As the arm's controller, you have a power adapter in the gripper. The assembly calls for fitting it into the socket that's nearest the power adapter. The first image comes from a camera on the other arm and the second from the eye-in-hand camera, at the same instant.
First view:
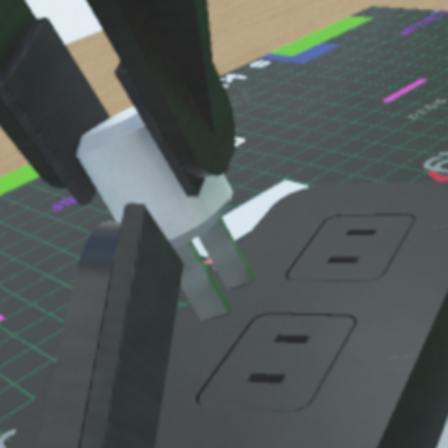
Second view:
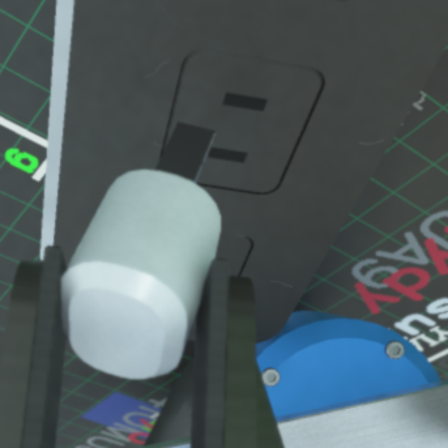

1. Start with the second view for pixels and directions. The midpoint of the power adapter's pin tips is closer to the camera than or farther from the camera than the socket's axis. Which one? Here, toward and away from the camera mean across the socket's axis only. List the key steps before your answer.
The second view: tip at (191, 159), socket at (235, 129)
The first view: tip at (230, 300), socket at (279, 358)
Let g be the gap along the axis, d the offset away from the second view's camera, and s the offset to the right in the second view
s ≈ -7.7 mm
In the second view it looks 4.5 mm out along the axis: 0.65 g + 0.76 d + 0.03 s = 4.5
In the first view it looks 13.9 mm out along the axis: 0.83 g - 0.52 d - 0.2 s = 13.9
Solving: g = 12.2 mm, d = -4.2 mm
Final answer: Closer

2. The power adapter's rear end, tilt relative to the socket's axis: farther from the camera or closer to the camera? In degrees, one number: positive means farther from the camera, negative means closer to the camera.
-7

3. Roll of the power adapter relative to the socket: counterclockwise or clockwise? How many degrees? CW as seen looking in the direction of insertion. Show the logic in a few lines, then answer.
Across its tip, its midline runs from (174, 155) to (209, 164)
Matched to the socket, that would run from (174, 153) to (209, 165)
So it's rolled about 6° counterclockwise
Final answer: Counterclockwise, 6 degrees

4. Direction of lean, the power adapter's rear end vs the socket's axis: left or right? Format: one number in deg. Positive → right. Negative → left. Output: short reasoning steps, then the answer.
Tip at (191, 159)
30 mm back along its center line: (138, 282)
If it were straight, that would be at (189, 303)
The difference has a component of 49.1 px left
At about 6.92 px/mm, that's 49.1 / 6.92 = 7.1 mm
Its rear end leans asin(7.1 / 30) = 14° that way, so its tip points right
Final answer: -14

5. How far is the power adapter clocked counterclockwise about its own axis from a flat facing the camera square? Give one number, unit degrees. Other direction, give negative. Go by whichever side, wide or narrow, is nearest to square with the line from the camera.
12

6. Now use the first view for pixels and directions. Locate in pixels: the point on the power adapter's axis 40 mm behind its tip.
(125, 116)

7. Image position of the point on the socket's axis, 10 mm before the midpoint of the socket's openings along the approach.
(266, 317)

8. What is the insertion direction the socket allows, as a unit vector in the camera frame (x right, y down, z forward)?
[0.17, 0.83, 0.53]

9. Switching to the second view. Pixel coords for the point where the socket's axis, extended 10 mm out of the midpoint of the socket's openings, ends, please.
(236, 167)

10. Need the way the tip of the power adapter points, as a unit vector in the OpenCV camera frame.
[0.29, -0.71, 0.64]

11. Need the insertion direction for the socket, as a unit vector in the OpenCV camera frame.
[0.05, -0.81, 0.58]

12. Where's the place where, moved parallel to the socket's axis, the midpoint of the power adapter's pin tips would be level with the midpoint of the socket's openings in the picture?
(192, 112)

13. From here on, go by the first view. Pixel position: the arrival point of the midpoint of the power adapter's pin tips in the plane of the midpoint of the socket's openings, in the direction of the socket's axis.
(247, 349)

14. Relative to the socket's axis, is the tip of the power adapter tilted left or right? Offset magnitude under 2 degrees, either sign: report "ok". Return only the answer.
Right

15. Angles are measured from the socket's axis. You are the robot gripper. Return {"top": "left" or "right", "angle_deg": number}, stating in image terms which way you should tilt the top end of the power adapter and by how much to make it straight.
{"top": "right", "angle_deg": 10}

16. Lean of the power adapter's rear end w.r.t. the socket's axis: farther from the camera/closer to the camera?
Farther
